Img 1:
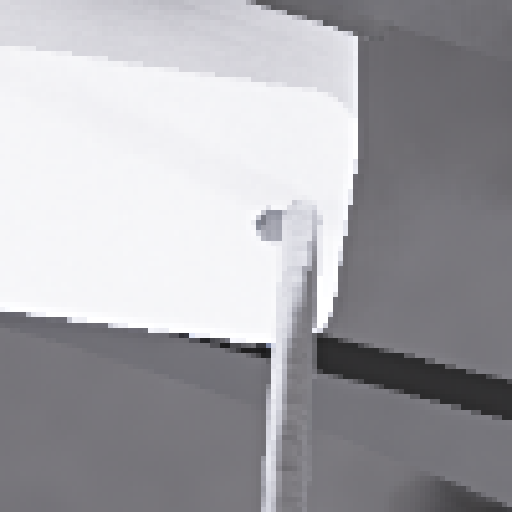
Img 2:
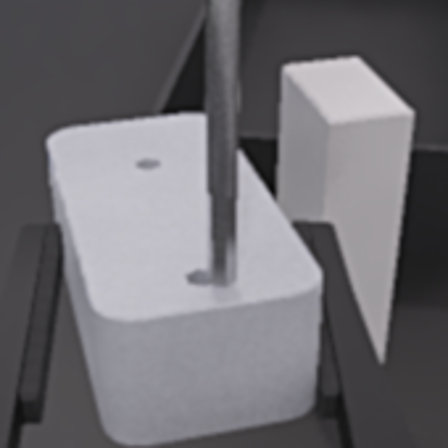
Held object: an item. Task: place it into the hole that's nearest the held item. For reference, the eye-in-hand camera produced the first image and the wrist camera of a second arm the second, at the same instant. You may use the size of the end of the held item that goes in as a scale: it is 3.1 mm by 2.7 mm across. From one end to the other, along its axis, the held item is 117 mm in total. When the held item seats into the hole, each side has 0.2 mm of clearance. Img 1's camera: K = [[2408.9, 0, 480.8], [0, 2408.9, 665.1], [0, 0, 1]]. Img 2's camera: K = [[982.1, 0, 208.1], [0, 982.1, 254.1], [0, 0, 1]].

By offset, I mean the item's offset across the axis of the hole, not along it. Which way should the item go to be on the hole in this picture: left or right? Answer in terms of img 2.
left
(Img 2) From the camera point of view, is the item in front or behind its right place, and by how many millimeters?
In front, 1.5 mm
